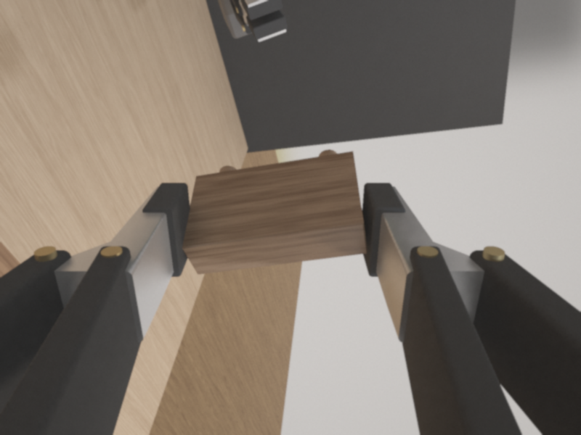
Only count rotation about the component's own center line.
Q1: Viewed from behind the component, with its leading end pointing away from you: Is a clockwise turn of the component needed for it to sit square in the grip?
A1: yes
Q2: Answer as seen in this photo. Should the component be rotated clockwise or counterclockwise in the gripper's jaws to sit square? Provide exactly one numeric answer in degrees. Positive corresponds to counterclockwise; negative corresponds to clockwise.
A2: -12
